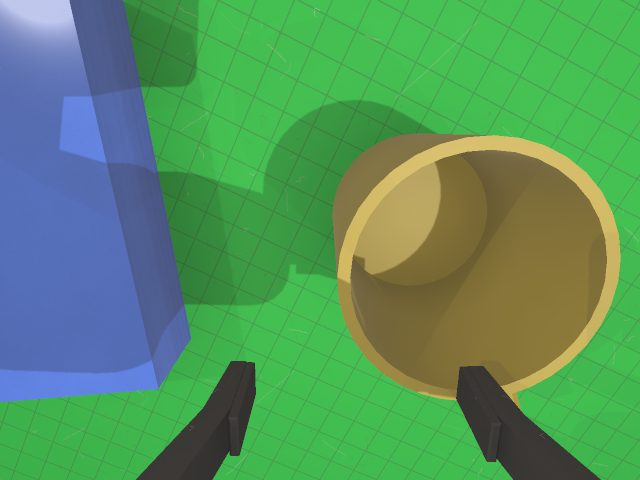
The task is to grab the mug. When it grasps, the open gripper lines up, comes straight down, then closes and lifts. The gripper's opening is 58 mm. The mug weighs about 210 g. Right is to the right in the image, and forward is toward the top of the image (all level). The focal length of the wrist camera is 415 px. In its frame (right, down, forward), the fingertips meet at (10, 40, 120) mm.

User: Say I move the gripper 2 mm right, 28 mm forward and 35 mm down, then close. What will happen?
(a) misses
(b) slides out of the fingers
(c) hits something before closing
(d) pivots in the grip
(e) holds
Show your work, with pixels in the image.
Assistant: Open fingertips: (274, 250) and (439, 253)
Their height above the table: 54 mm
Way in: clear.
The fingers overlap it by 34 mm from their tips.
Width at the pads: 3 mm
Once gripped, the pads press on it head-on.
Weight: about 210 g
Center of mass: (435, 248), 38 mm horizontally from the middle of where it's gripped
The pads can hold that.
Answer: e
